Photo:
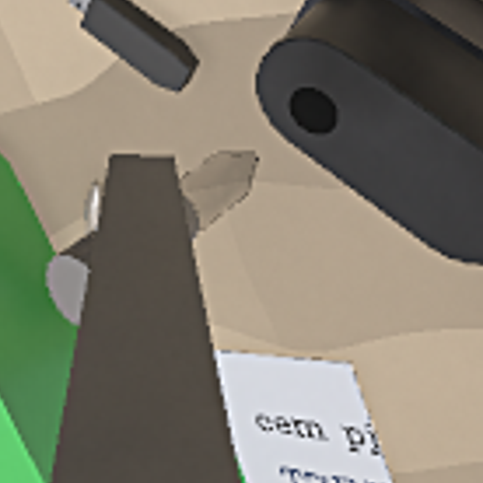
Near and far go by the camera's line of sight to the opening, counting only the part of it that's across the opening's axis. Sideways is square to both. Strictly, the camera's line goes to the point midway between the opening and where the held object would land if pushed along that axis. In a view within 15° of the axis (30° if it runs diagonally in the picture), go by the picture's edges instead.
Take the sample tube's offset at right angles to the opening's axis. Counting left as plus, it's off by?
2.5 mm
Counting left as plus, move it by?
-2.5 mm
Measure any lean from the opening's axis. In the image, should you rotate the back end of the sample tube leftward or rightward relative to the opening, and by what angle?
Rightward, 7.2°
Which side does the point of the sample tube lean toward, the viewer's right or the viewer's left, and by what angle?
The viewer's right, 7.2°
